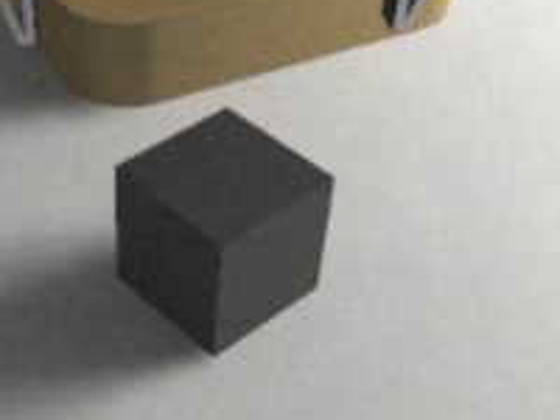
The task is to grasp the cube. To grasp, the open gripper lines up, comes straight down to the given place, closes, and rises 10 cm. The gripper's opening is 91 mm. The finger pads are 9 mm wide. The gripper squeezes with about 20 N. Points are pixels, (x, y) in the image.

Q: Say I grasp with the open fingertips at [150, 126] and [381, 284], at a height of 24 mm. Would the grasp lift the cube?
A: Yes.
